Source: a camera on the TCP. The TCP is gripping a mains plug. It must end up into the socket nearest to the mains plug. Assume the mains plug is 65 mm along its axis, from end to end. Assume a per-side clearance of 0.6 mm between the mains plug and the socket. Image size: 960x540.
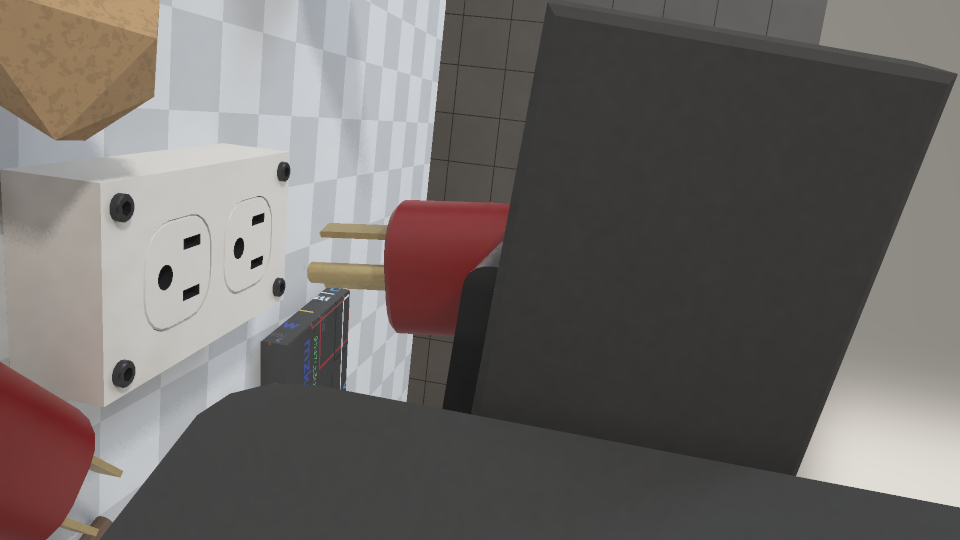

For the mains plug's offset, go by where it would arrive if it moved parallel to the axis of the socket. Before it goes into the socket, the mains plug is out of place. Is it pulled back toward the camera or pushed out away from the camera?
Pushed out
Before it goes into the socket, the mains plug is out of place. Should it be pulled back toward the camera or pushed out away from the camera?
Pulled back
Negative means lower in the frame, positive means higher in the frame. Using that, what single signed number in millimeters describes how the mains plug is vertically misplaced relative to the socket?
+7 mm
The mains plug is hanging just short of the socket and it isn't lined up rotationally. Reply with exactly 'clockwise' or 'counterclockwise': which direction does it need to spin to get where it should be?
clockwise
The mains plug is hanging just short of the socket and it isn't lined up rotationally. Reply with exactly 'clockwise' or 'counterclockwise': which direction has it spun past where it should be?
counterclockwise
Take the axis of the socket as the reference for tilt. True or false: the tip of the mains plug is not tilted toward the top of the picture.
True
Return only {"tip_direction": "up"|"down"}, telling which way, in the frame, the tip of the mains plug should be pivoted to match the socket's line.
{"tip_direction": "up"}
